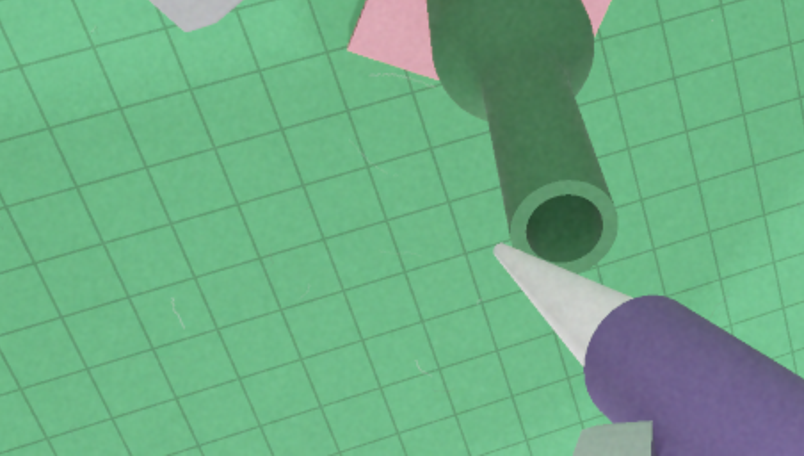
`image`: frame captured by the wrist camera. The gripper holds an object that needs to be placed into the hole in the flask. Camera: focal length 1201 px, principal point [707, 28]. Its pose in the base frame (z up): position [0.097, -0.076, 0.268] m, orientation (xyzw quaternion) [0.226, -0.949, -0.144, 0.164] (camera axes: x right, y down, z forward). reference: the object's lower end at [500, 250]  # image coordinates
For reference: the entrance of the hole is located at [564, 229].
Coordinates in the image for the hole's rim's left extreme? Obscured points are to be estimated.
[526, 238]
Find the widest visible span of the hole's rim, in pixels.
78 px
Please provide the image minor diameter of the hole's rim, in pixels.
66 px
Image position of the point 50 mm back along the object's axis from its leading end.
[637, 354]
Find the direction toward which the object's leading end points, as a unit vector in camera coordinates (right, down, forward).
[-0.44, -0.05, 0.89]
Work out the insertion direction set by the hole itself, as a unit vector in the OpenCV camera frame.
[-0.25, -0.35, 0.90]
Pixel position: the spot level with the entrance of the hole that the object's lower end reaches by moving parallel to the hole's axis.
[499, 244]
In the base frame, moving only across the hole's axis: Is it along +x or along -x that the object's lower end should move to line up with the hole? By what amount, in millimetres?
-x, 7.7 mm
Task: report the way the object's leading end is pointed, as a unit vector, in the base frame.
[0.06, 0.34, -0.94]
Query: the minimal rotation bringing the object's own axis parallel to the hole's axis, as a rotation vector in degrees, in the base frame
[-20, 3, 0]
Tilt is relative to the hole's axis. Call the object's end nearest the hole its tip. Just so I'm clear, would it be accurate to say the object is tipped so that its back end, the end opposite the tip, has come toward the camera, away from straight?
Yes
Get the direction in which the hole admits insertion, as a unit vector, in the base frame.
[0.00, 0.00, -1.00]
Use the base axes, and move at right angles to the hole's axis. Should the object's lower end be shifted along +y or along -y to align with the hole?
-y
